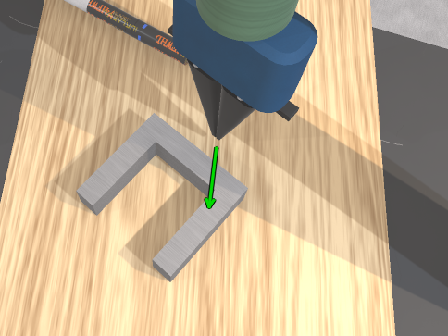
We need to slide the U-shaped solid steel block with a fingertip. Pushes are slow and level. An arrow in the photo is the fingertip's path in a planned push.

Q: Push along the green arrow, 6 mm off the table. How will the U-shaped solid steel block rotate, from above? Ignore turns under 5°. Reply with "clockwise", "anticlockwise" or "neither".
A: clockwise
